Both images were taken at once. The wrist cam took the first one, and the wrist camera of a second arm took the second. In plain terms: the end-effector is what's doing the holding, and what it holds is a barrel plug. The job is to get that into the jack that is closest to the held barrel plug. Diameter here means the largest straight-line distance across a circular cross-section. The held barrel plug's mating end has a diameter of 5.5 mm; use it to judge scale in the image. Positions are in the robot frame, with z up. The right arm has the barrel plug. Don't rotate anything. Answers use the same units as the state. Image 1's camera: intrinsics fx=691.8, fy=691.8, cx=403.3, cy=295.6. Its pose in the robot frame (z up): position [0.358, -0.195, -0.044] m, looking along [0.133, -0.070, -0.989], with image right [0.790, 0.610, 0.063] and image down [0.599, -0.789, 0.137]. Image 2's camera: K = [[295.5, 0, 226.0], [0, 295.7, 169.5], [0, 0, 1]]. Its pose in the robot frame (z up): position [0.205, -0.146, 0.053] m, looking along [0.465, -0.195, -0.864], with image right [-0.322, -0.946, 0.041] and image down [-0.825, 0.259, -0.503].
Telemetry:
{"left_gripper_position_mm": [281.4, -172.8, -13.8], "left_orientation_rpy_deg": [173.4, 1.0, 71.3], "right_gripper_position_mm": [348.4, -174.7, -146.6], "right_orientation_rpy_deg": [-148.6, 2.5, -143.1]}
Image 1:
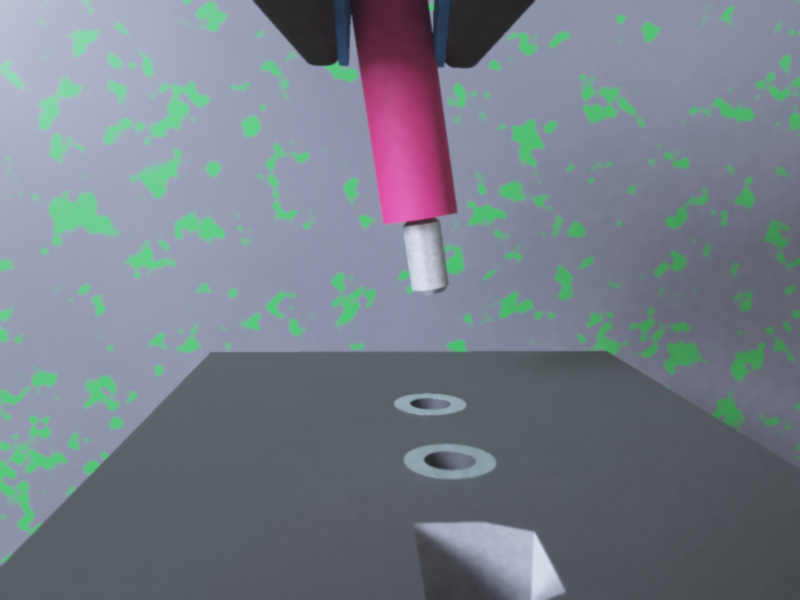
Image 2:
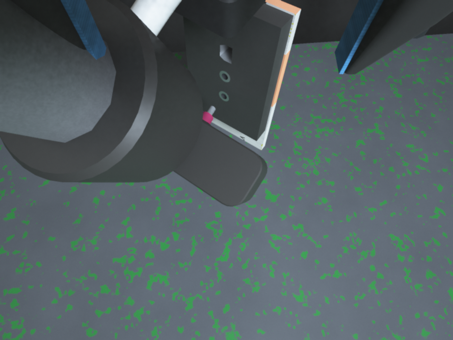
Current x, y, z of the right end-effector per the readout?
[348.4, -174.7, -146.6]
